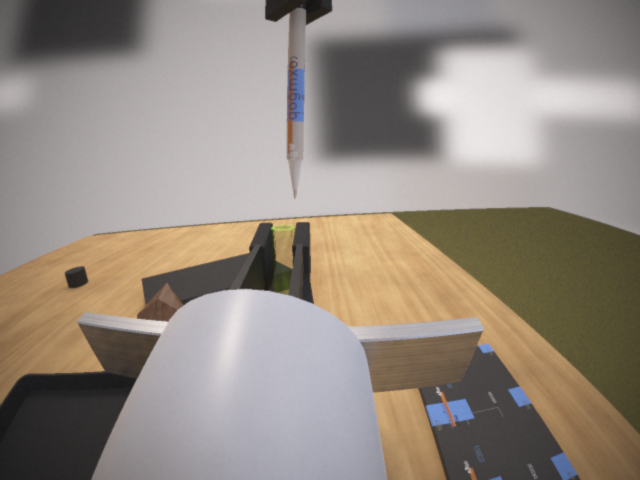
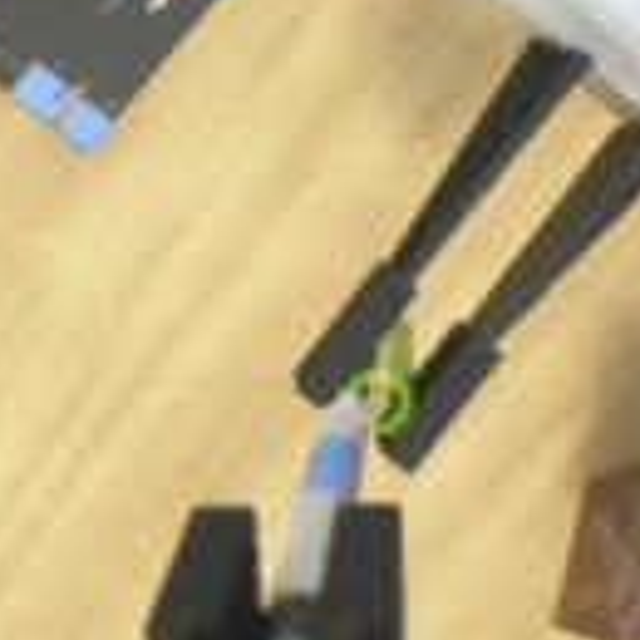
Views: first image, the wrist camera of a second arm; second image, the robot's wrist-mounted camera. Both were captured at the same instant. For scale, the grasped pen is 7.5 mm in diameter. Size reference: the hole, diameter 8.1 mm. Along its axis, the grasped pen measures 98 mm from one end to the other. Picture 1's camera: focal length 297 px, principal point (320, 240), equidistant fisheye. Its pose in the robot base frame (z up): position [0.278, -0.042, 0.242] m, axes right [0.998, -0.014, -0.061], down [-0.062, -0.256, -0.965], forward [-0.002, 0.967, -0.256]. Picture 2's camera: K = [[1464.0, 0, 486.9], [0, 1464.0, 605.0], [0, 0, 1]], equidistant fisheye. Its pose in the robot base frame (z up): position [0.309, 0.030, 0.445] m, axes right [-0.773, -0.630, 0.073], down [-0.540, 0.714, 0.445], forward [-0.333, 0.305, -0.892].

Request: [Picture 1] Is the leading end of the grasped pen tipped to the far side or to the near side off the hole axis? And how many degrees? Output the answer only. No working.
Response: 2° to the far side
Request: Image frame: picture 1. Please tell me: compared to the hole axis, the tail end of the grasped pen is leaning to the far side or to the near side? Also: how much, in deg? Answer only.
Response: 2° to the near side
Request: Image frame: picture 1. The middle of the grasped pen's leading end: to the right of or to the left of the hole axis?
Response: right
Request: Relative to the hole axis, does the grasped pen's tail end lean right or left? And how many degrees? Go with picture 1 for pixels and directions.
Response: 1° right
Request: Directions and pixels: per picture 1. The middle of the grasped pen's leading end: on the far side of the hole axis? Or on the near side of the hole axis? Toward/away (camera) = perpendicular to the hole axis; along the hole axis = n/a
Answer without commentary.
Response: near side
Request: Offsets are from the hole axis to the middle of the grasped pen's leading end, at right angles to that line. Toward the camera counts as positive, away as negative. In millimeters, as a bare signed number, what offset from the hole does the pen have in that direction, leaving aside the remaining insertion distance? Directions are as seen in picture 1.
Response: 2.8
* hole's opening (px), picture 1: (282, 227)
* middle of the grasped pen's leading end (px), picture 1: (295, 198)
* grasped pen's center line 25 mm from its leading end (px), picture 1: (295, 142)
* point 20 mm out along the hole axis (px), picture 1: (281, 183)
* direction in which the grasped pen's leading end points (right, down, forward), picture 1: [-0.01, 0.96, 0.27]
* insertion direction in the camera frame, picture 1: [0.01, 0.97, 0.25]
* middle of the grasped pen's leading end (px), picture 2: (351, 394)
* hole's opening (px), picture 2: (377, 402)
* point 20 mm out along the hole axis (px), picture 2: (372, 441)
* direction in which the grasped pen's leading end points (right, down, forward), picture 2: [-0.03, -0.39, 0.92]
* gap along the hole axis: 13.4 mm
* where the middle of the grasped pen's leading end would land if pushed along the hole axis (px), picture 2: (356, 370)
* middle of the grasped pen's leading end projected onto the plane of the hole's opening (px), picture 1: (295, 228)
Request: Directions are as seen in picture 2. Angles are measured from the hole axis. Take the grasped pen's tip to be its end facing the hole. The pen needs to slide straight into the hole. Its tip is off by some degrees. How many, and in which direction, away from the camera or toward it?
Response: 2 degrees, away from the camera.
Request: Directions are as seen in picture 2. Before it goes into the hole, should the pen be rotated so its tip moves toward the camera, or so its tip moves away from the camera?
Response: It should be rotated so its tip moves toward the camera.
